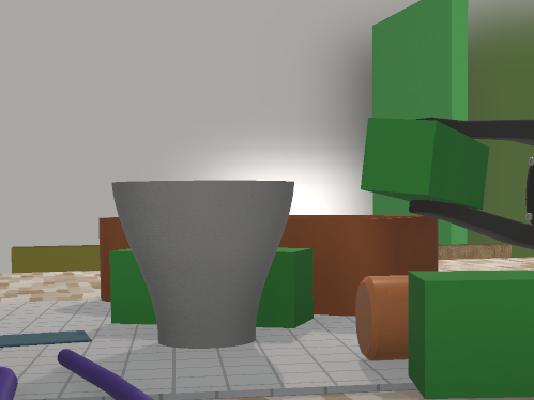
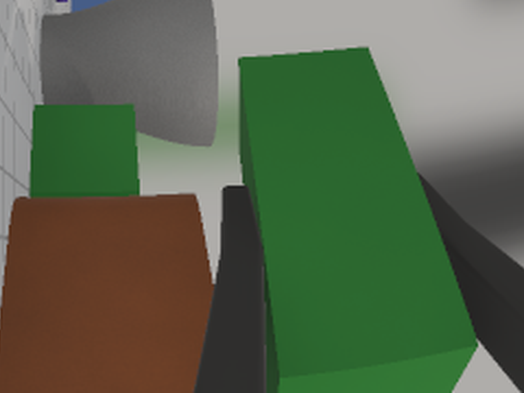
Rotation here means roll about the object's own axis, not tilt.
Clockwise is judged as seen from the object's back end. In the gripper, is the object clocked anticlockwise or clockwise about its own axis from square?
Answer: Anticlockwise
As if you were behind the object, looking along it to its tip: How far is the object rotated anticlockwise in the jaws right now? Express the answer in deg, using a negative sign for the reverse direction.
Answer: 4
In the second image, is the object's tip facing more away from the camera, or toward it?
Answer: Away
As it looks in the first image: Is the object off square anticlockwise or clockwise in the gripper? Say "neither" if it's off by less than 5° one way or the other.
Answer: neither
